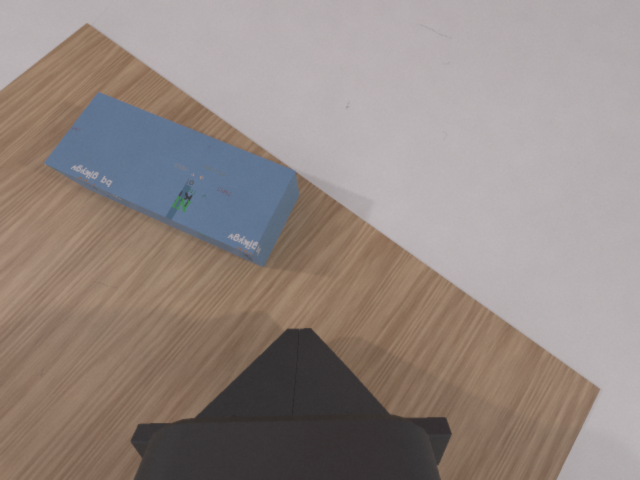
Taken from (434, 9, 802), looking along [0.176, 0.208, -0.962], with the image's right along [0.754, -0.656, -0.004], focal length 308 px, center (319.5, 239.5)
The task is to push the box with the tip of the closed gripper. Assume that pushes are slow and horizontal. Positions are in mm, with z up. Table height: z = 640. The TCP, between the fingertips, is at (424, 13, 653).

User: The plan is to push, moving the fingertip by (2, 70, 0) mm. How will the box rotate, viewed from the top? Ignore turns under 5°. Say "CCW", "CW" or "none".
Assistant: CCW
